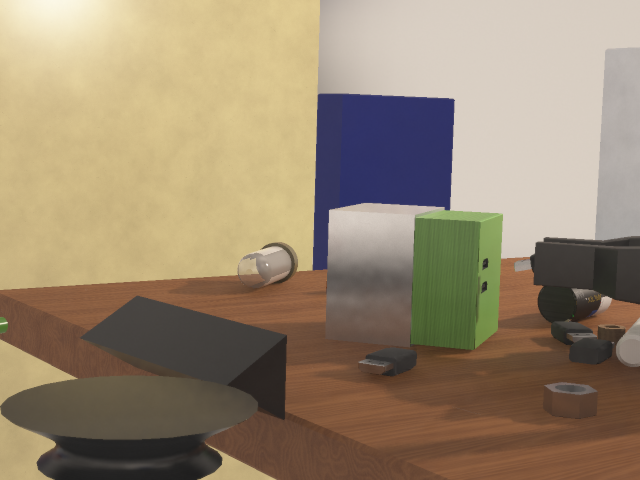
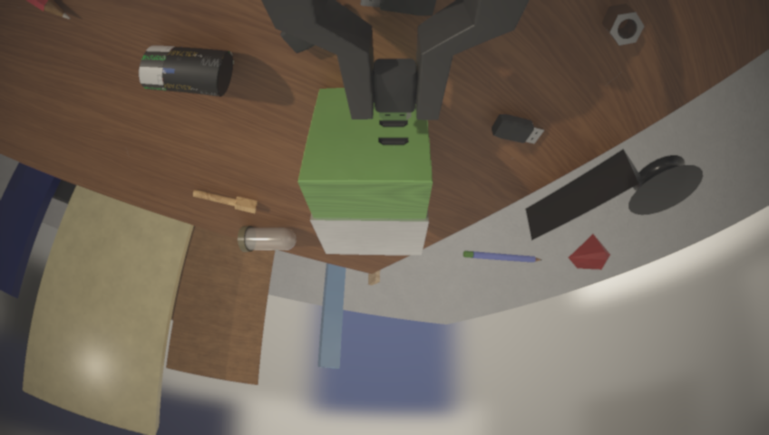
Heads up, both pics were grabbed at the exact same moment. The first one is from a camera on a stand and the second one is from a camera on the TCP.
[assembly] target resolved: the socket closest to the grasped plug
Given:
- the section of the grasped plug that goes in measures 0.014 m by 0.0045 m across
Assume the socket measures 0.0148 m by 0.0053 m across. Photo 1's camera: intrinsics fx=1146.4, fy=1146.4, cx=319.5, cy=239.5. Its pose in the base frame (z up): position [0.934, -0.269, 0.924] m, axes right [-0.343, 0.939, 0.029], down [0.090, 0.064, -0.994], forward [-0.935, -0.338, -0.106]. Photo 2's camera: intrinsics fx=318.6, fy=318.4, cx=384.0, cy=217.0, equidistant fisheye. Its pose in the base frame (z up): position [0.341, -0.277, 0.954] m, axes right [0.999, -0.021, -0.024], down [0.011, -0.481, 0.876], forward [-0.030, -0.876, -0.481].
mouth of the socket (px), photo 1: (485, 263)
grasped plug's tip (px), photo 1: (516, 266)
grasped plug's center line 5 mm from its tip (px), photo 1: (525, 264)
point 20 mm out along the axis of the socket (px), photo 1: (523, 266)
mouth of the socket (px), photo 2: (393, 141)
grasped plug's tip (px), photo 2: (395, 116)
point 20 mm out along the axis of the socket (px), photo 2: (393, 110)
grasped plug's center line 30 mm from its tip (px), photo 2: (394, 71)
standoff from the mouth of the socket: 16.6 mm
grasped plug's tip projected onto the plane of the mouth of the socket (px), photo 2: (394, 141)
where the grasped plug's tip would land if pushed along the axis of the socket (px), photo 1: (485, 263)
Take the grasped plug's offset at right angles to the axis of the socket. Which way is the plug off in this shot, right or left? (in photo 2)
It's off to the right.
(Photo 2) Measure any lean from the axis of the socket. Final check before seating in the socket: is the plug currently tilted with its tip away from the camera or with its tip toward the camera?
It is tilted with its tip 13.5° away from the camera.
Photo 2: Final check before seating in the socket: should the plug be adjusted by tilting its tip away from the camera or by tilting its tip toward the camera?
It should be adjusted by tilting its tip 13.5° toward the camera.
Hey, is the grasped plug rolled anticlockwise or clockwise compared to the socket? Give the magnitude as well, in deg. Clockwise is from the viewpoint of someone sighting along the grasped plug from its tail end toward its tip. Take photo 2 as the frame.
0.0°
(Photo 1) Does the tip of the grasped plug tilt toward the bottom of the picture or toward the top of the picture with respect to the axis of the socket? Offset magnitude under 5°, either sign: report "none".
down
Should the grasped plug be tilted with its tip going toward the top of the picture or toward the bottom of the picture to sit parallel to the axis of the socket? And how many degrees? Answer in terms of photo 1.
up, 13.5°
